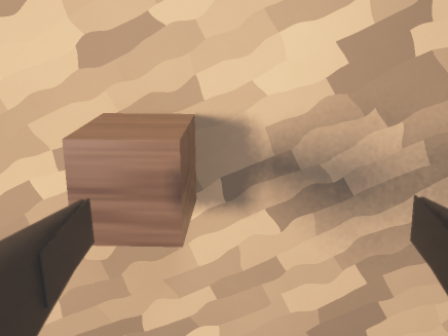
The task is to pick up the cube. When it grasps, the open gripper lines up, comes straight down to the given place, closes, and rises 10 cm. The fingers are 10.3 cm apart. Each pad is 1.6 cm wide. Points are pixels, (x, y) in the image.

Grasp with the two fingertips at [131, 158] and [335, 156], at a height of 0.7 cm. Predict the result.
A finger hits the cube on the way in.
